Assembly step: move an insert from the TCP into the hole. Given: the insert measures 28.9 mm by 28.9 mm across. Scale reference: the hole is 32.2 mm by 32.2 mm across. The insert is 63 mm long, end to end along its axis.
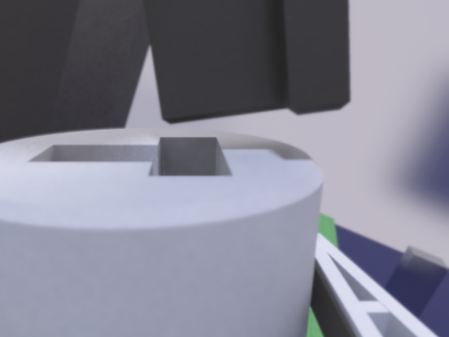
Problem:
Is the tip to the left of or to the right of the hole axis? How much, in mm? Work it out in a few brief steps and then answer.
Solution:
Tip at (244, 111), hole at (132, 152)
Gap along the axis ≈ 6.8 mm
Pushed straight in, it lands at (242, 147)
Its miss has a component of 110.6 px to the right
Scale that way ≈ 5.5 px/mm
Offset = 110.6 / 5.5 = 20.1 mm
So: right, 20.1 mm

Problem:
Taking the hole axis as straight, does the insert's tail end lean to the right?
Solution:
no

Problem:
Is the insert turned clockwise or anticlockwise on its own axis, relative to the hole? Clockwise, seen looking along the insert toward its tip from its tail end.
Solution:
clockwise

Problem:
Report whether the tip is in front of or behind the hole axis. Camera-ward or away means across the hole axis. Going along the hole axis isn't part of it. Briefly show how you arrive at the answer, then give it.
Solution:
Tip at (244, 111), hole at (132, 152)
Gap along the axis ≈ 6.8 mm
Pushed straight in, it lands at (242, 147)
Its miss has a component of 5.1 px away from the viewer
Scale that way ≈ 1.09 px/mm
Offset = 5.1 / 1.09 = 4.7 mm
So: behind
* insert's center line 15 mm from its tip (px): (235, 22)
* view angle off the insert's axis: 83°
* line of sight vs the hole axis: 78°
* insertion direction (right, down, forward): [0.00, 0.95, 0.31]
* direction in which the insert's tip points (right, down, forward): [0.14, 0.94, 0.31]
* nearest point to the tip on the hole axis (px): (130, 114)
